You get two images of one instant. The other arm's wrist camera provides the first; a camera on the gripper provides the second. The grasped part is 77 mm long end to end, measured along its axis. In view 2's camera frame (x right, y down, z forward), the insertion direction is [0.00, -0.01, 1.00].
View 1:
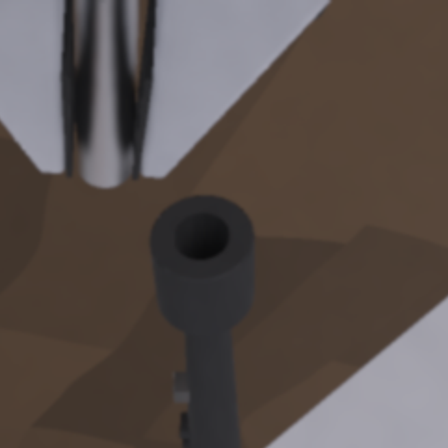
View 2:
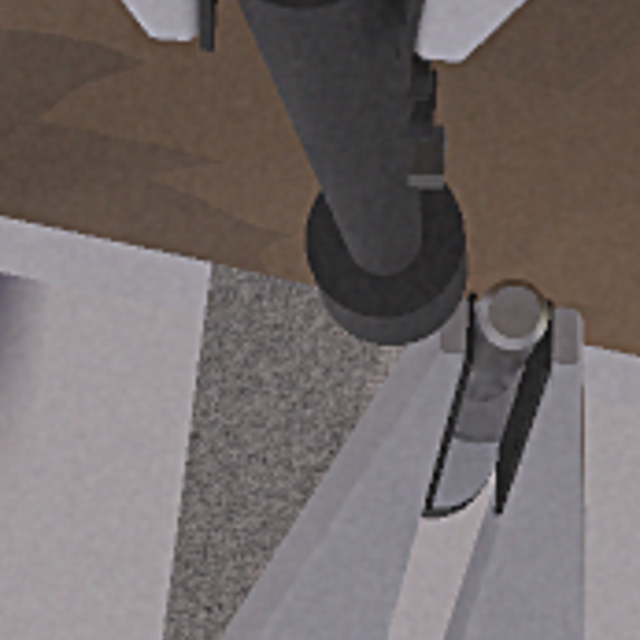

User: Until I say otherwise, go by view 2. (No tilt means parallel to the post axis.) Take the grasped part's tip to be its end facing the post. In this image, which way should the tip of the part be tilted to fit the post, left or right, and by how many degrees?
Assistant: Left, 6 degrees
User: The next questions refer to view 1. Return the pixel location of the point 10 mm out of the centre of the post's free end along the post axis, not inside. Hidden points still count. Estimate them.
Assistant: (105, 227)
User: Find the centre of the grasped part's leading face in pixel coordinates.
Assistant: (201, 236)
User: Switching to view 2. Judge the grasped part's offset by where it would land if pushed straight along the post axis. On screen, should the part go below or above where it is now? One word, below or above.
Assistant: below
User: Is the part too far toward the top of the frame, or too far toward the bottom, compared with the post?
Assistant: Too far toward the top
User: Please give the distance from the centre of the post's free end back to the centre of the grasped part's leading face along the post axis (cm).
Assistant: 1.13 cm
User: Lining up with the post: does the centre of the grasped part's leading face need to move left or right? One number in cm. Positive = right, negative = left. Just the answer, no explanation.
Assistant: 1.06
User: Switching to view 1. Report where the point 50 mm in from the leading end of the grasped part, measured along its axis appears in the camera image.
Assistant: (214, 436)
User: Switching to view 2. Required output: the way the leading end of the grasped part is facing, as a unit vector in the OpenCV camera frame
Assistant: [0.11, -0.01, 0.99]
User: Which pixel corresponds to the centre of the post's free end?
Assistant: (514, 312)
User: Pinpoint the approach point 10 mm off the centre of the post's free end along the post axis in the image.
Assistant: (528, 287)
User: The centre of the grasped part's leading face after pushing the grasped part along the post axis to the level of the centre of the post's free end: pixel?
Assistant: (384, 300)
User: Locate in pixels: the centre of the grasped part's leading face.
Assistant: (392, 271)
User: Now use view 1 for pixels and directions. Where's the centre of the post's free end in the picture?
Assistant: (105, 168)
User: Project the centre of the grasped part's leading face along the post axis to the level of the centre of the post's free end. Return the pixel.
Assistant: (209, 171)
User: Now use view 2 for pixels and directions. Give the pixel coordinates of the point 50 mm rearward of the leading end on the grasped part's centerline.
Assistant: (347, 82)
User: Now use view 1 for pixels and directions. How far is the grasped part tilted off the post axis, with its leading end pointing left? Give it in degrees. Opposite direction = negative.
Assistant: 6
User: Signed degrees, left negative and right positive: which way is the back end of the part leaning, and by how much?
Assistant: +6°
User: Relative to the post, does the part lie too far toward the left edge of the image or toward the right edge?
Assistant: It lies too far toward the right edge.
